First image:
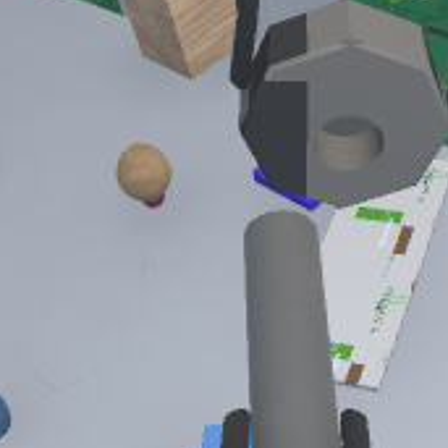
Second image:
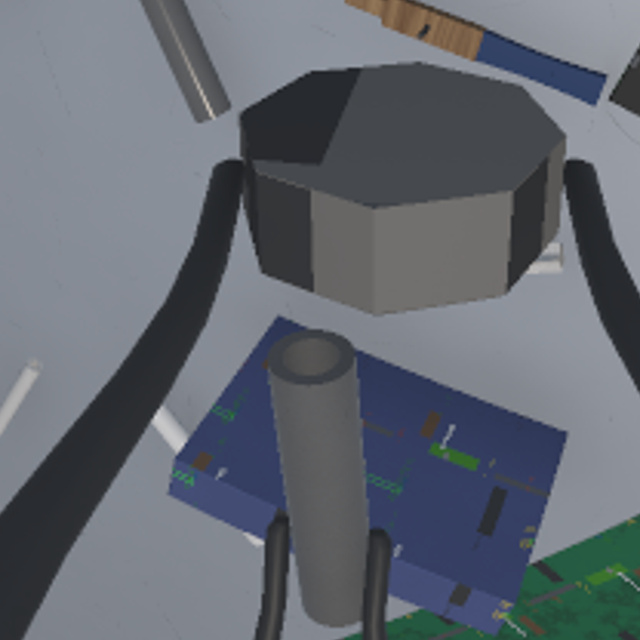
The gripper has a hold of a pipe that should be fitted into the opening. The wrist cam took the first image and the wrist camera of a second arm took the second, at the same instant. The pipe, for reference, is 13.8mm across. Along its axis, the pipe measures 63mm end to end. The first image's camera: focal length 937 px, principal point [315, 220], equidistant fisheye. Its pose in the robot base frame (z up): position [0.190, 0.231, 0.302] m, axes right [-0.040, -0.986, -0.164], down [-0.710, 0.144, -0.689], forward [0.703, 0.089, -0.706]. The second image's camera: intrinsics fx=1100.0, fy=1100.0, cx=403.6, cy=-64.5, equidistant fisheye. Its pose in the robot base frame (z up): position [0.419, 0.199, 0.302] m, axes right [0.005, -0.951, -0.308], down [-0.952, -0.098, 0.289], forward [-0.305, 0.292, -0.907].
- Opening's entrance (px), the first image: [349, 143]
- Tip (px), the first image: [281, 236]
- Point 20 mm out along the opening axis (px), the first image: [355, 210]
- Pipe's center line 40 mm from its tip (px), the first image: [294, 423]
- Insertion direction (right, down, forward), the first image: [-0.04, -0.69, 0.72]
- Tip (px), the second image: [311, 356]
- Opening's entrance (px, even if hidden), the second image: [405, 217]
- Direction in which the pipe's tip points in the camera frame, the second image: [-0.03, -0.95, -0.31]
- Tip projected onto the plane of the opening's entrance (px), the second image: [306, 209]
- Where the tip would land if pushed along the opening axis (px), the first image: [279, 144]
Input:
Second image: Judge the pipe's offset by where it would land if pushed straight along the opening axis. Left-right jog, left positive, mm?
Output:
-14.0 mm
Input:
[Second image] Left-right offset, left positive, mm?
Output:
14.0 mm
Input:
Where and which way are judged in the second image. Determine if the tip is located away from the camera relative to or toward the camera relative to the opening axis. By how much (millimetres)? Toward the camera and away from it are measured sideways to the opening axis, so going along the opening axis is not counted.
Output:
Away, 2.3 mm
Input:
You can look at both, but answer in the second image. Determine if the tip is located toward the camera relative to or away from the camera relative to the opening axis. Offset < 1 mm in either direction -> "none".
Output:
Away
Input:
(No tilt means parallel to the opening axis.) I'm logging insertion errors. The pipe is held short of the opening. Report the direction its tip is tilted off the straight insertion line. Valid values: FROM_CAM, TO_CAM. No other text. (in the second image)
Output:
TO_CAM
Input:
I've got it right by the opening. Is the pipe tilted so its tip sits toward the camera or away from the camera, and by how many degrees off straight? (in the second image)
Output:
Tip toward the camera, 2°
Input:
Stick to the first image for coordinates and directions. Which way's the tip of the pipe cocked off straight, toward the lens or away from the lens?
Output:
Toward
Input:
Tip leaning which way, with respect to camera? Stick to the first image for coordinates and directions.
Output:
Toward the camera.
